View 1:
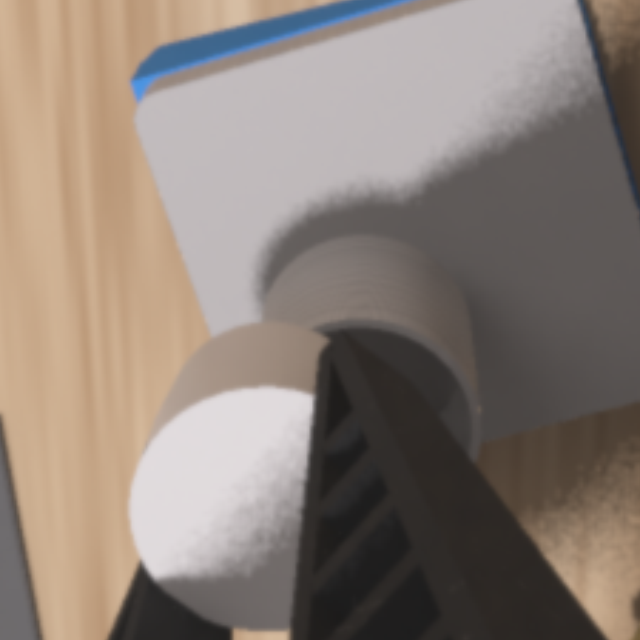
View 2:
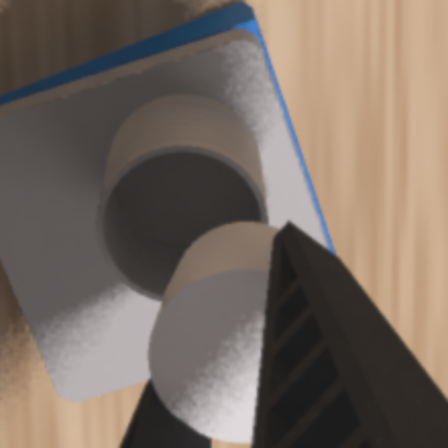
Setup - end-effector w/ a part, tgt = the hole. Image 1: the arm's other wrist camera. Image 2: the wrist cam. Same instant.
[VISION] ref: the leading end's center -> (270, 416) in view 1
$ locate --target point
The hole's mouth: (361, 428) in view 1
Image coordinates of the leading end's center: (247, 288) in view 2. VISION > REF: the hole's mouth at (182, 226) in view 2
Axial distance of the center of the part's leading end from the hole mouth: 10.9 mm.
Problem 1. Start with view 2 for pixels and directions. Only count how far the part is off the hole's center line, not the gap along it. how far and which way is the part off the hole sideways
11.5 mm right
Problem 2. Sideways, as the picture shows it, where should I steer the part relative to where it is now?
Further left
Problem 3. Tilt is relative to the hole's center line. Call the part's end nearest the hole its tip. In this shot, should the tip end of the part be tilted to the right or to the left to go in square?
It should be tilted to the left.
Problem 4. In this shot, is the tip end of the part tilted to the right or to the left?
It's tilted to the right.
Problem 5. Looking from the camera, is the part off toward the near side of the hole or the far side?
Far side
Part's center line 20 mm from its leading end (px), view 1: (266, 499)
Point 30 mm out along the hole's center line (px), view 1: (357, 554)
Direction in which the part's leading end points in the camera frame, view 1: [0.02, -0.26, 0.97]
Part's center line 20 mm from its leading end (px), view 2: (245, 348)
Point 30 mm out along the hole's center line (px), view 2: (179, 306)
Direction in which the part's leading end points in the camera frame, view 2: [0.02, -0.26, 0.97]
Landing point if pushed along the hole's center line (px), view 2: (245, 261)
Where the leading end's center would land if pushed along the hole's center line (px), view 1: (275, 377)
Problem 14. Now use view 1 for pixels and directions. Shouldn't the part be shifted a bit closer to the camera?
No
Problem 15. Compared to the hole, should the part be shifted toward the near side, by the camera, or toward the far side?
Toward the far side, 6.3 mm.
